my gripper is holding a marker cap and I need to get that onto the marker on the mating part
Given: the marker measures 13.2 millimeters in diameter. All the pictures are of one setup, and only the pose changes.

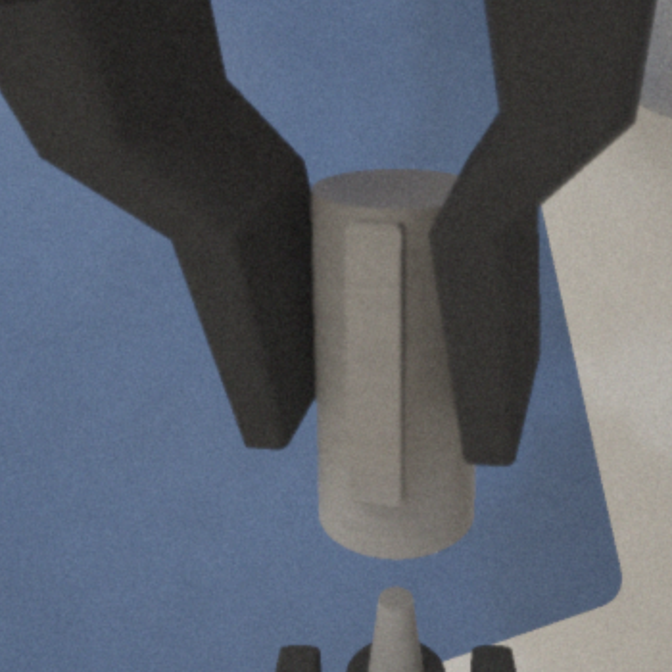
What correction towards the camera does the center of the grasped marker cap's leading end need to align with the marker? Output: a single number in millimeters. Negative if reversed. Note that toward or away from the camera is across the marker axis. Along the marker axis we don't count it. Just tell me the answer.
0.0

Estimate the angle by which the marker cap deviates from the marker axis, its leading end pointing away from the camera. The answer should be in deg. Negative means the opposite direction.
0

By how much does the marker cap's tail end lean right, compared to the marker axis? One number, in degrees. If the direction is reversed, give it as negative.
0

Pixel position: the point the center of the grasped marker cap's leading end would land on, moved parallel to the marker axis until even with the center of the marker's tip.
(396, 598)

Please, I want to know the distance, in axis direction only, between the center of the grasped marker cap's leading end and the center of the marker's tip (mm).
11.3 mm

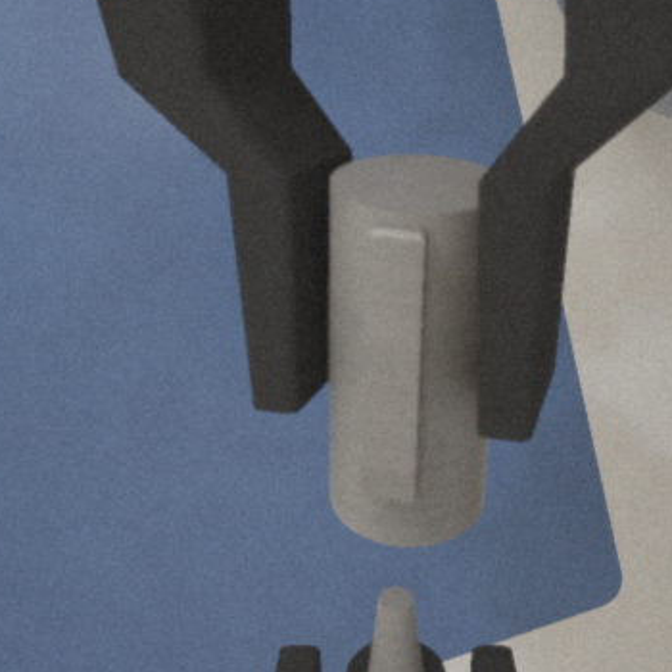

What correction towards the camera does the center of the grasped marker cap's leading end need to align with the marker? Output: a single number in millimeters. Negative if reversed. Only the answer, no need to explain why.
1.0

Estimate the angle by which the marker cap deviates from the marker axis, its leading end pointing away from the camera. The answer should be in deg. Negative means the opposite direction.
6

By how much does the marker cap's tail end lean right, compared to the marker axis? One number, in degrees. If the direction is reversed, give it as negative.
2

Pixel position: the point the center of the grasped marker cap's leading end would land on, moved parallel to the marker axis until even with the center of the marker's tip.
(406, 592)

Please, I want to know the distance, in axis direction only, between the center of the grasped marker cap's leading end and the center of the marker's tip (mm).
12.9 mm

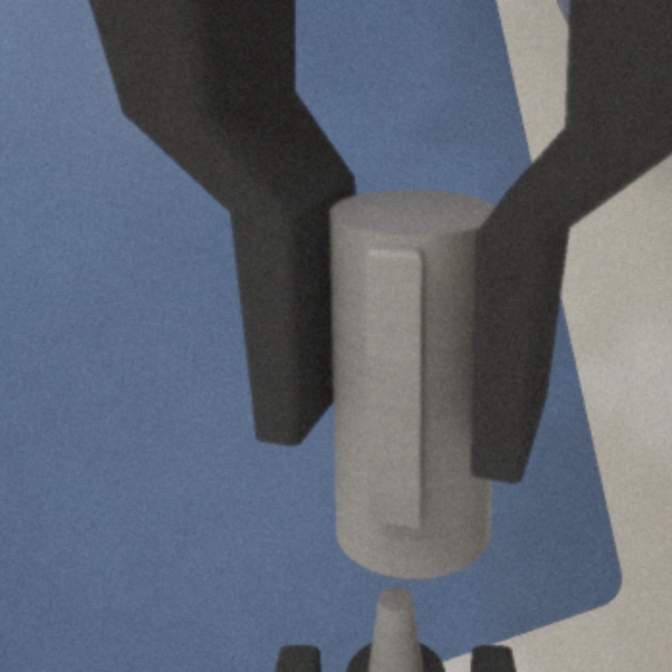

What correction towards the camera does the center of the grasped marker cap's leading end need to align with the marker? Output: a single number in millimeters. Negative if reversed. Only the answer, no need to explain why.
0.3

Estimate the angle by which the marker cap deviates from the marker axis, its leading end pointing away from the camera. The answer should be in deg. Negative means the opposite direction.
0

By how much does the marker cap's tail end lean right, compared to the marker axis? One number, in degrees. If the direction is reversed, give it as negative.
0

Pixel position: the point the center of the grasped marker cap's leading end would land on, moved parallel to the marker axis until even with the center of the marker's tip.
(412, 596)

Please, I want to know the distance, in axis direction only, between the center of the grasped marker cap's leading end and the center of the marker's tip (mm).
8.8 mm
